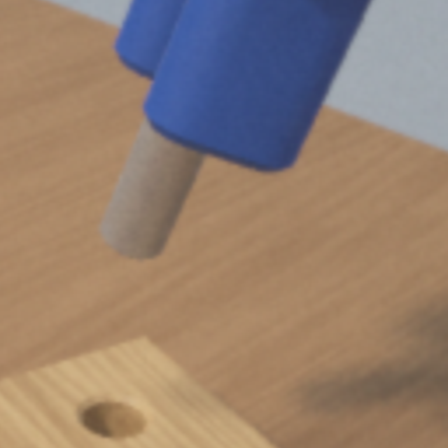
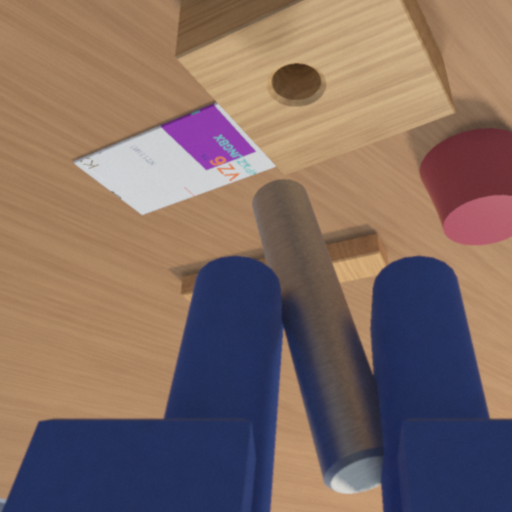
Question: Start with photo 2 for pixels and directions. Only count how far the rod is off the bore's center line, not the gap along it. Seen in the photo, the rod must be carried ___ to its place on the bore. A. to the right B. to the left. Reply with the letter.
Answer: A
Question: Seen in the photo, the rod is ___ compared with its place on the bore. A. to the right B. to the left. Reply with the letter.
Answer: B
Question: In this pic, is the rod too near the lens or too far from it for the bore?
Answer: Too near
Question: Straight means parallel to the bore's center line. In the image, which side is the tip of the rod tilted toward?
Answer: Left
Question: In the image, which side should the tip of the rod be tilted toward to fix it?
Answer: Right
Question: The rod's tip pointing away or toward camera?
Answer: away
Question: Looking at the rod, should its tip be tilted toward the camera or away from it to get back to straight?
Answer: toward
